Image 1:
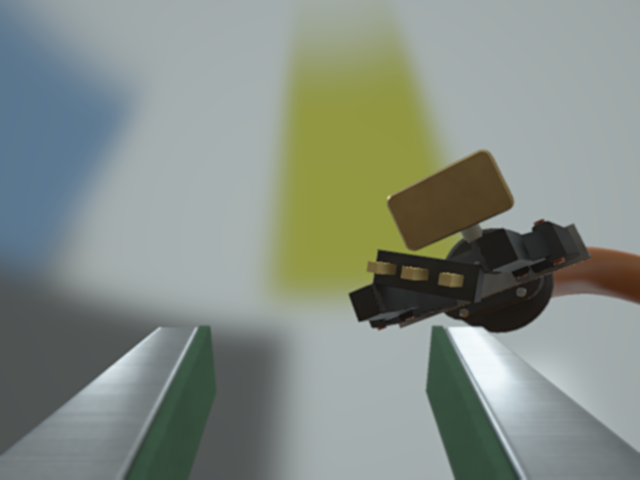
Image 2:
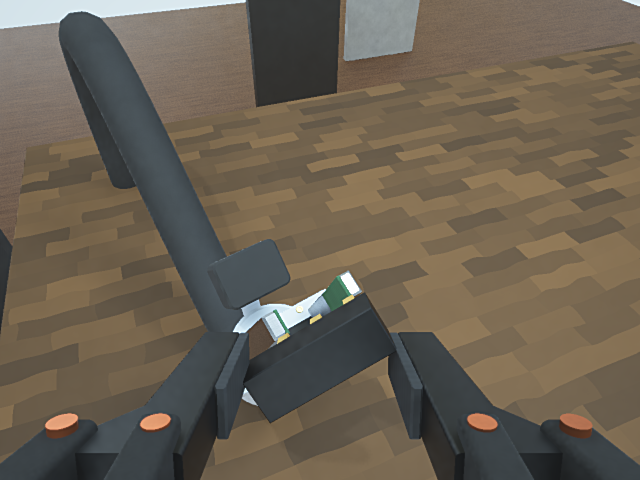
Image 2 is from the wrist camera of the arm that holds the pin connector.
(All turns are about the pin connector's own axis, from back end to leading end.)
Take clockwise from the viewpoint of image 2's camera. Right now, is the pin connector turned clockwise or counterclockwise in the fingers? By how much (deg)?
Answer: counterclockwise, 31°

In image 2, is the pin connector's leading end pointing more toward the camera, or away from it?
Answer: away
